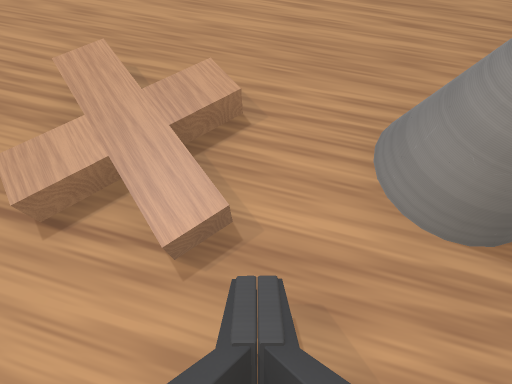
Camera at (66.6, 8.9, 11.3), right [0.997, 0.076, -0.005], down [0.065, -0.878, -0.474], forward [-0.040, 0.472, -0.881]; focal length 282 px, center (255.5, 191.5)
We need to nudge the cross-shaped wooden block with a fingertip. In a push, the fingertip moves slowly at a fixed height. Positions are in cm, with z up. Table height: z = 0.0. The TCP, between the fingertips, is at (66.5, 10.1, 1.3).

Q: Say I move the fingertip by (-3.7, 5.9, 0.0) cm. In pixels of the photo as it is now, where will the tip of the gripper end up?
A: (182, 152)

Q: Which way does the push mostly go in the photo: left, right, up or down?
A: up

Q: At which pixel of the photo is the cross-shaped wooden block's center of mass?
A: (133, 132)

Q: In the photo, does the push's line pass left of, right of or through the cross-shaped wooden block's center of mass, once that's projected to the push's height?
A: Right of it

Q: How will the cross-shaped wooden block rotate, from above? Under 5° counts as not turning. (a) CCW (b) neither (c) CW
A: a
